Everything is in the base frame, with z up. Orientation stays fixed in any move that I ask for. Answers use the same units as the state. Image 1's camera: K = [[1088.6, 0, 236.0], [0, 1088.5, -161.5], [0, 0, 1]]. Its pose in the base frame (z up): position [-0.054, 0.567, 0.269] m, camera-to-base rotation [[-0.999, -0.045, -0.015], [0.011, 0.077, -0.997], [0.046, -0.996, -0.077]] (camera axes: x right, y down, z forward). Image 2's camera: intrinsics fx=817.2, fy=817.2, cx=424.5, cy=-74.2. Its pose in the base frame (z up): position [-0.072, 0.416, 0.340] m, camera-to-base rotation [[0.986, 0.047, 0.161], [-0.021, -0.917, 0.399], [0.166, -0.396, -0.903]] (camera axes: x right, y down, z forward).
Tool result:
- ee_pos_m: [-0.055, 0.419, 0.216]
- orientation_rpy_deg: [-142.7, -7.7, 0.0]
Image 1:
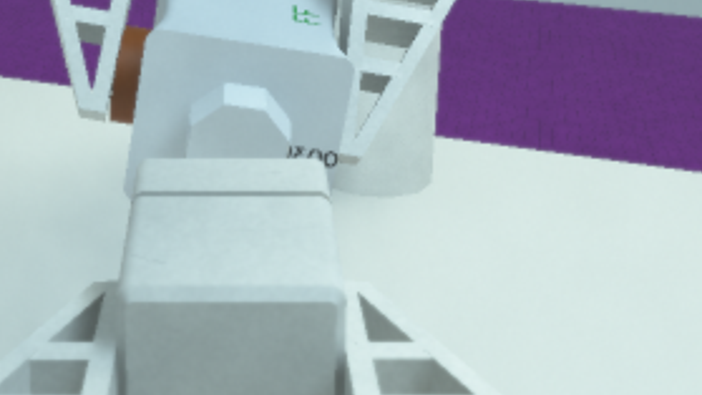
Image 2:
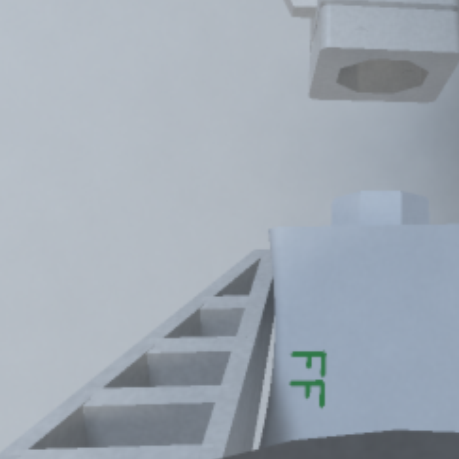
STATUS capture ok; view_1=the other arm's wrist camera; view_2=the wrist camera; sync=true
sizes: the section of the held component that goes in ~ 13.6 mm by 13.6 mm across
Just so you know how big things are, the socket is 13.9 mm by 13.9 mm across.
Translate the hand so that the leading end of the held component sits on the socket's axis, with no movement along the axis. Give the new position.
[-0.054, 0.419, 0.215]
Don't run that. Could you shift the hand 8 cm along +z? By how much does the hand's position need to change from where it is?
[0.000, 0.000, 0.080]
